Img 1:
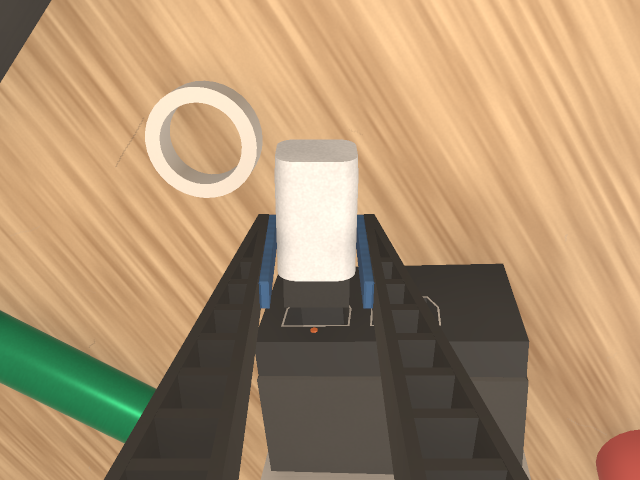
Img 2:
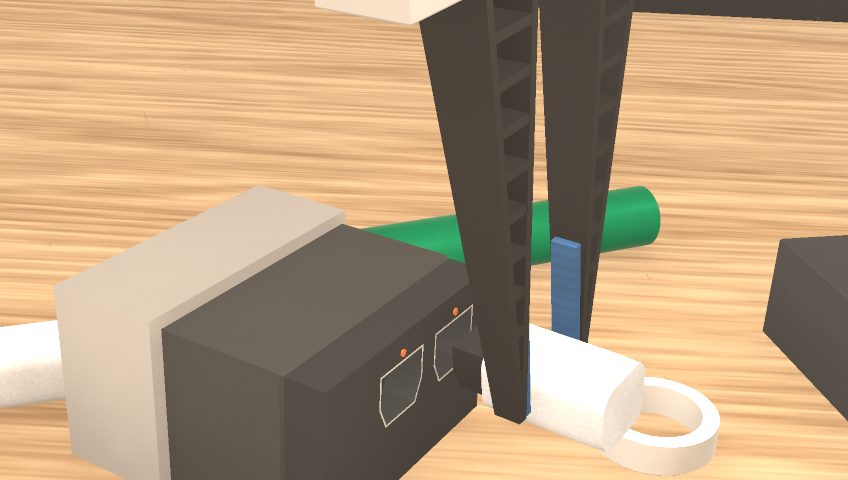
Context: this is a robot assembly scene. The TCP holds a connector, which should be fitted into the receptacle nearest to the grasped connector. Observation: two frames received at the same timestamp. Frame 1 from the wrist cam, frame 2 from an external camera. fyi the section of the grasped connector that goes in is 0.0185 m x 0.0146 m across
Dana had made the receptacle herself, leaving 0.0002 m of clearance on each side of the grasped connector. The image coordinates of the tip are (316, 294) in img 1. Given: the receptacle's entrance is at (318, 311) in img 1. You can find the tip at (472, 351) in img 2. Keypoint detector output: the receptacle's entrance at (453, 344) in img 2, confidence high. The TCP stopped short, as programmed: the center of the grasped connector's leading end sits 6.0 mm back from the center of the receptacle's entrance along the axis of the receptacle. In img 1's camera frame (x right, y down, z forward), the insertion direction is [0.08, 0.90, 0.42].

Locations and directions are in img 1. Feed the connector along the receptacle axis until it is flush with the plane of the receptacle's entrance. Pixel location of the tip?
(318, 311)
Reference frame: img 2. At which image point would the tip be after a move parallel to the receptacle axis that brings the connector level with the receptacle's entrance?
(453, 344)
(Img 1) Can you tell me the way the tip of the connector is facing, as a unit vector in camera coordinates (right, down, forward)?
[0.00, 0.89, 0.46]
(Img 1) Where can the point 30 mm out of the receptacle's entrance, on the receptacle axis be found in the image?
(309, 219)
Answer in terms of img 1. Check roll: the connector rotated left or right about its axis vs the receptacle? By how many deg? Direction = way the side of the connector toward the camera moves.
7 deg right
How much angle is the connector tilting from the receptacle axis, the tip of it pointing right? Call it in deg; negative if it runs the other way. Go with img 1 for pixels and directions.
-5
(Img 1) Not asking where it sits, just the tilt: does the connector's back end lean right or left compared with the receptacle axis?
Right
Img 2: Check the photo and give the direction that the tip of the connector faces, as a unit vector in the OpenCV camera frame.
[-0.81, -0.25, 0.54]
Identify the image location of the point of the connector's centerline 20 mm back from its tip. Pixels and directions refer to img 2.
(537, 375)
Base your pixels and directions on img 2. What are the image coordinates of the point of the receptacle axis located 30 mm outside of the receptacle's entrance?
(554, 379)
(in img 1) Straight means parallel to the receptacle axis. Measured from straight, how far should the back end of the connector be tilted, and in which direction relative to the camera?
3°, away from the camera
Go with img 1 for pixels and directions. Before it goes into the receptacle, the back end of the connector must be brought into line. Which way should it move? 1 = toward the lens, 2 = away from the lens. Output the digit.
2
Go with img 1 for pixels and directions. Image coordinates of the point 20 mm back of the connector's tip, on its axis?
(316, 233)
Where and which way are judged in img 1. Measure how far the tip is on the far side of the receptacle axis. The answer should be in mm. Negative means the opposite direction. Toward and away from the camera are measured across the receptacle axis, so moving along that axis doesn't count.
0.0
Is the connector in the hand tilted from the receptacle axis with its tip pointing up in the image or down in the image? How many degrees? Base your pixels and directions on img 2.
1 deg up
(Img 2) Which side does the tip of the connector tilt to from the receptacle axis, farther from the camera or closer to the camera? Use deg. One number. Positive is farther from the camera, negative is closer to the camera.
+5
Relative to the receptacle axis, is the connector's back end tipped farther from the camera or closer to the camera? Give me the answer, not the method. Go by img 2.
Closer
